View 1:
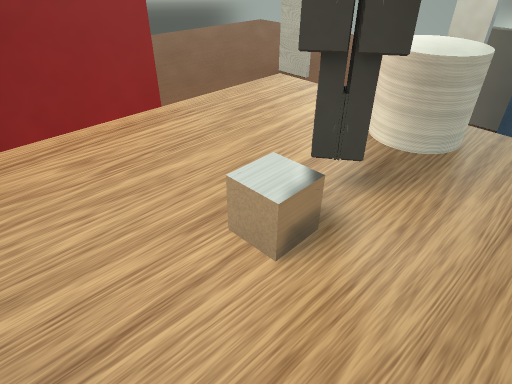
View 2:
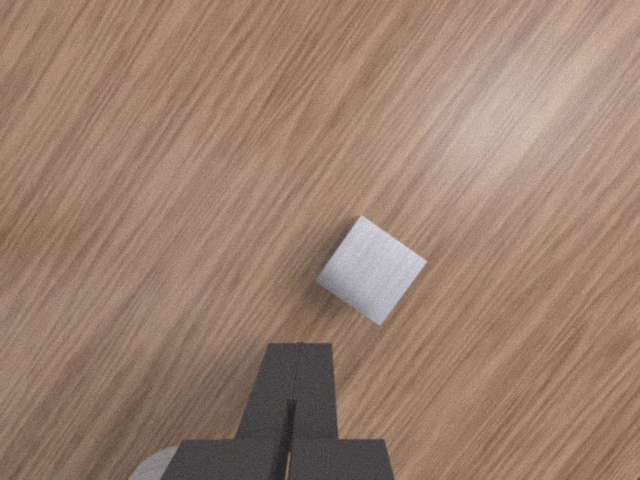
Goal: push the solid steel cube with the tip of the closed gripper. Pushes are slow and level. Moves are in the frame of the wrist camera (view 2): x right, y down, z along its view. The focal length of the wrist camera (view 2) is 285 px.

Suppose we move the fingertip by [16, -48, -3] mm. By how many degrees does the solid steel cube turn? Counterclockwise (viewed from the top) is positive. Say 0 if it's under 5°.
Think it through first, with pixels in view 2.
The push goes from [300, 362] to [337, 256].
In view 2, it goes mostly up.
The center of mass is at [364, 265]. Projected to the push's height, it's at [367, 268].
The push's line passes left of the center of mass.
Pushing up, left of the center of mass, turns it clockwise.
Answer: -39

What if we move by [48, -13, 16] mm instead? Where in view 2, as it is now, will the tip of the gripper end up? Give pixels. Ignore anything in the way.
[397, 323]
